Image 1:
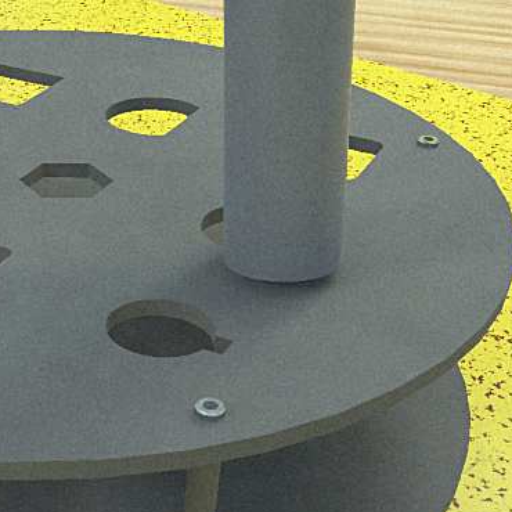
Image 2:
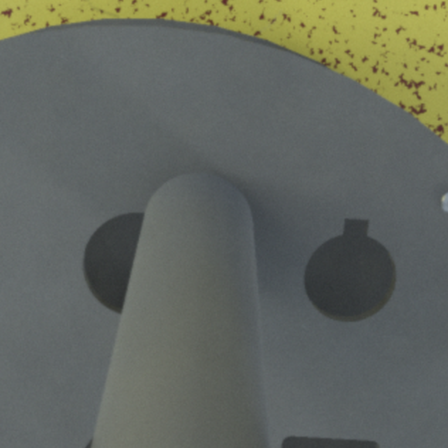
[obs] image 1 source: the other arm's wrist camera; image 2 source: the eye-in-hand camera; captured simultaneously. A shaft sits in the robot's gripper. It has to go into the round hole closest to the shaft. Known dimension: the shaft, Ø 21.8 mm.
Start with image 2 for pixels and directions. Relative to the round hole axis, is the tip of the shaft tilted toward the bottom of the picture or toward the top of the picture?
Up

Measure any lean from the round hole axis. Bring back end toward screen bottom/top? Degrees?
Toward screen top, 6.5°

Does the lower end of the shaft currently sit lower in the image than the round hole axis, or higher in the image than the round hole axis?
Higher

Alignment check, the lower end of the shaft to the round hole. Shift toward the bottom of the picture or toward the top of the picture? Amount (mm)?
Down, 8.9 mm
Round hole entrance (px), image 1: (256, 228)
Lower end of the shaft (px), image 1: (282, 257)
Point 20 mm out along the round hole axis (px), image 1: (268, 133)
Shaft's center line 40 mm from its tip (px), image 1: (287, 43)
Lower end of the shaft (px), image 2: (198, 224)
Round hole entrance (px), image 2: (137, 265)
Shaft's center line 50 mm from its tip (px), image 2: (189, 339)
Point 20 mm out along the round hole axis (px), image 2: (133, 295)
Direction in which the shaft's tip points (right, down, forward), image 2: [0.05, -0.36, 0.93]
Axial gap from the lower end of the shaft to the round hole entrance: 1.5 mm
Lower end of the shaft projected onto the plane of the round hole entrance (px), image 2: (197, 222)
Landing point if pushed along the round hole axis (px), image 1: (281, 264)
